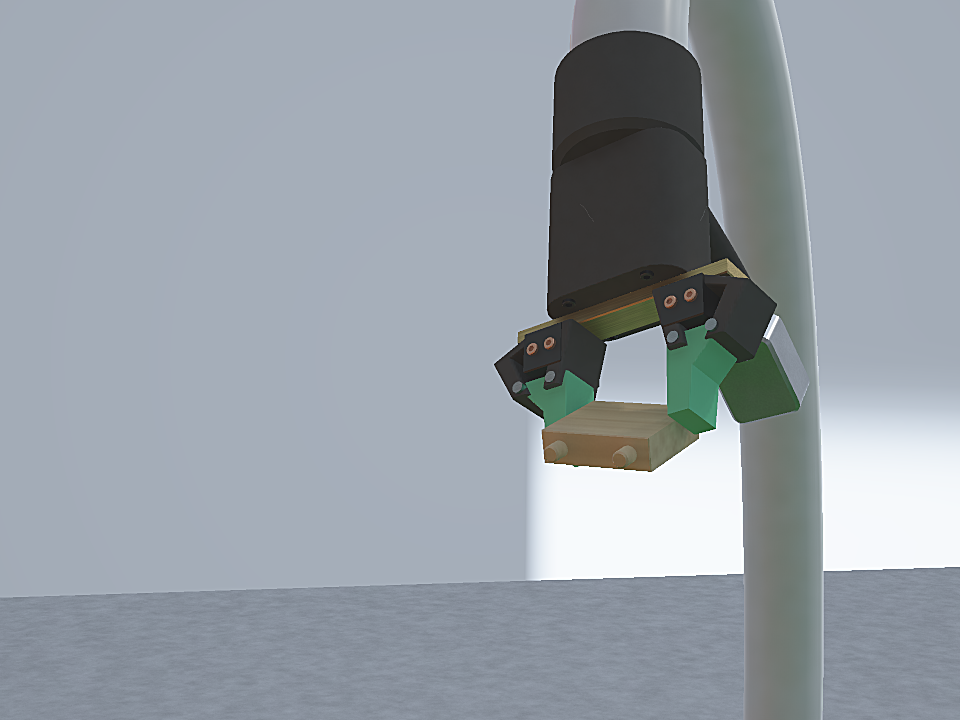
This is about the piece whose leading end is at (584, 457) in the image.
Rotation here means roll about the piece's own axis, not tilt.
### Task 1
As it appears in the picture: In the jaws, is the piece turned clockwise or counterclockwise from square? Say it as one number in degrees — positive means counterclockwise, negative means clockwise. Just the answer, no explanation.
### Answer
-18
